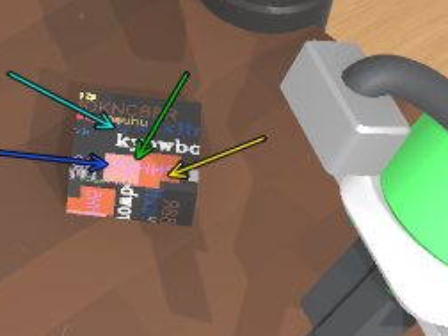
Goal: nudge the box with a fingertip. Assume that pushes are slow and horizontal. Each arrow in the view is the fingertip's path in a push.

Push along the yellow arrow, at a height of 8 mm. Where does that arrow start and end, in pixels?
From (263, 138) to (170, 175)

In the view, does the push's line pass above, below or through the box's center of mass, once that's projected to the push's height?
Below it

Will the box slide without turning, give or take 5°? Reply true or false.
false
